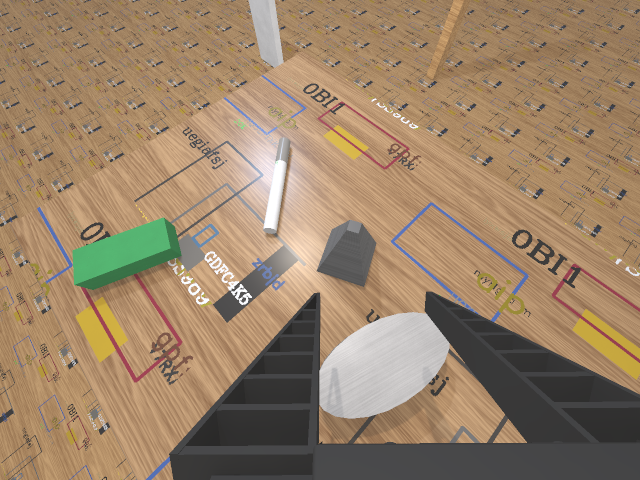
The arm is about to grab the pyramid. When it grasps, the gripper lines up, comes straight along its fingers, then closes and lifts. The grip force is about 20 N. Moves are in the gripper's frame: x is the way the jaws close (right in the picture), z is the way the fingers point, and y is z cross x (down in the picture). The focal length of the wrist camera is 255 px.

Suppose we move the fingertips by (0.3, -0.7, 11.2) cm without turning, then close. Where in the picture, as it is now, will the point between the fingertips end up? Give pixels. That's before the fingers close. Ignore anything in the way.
(355, 248)

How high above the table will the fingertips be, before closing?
3.3 cm

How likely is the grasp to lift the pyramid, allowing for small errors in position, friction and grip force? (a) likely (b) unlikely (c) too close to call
a

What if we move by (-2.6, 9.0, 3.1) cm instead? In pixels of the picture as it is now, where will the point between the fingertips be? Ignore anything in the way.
(330, 388)

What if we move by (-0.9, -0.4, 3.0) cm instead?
(352, 279)

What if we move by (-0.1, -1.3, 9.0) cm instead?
(353, 247)

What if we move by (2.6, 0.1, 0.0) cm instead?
(414, 302)
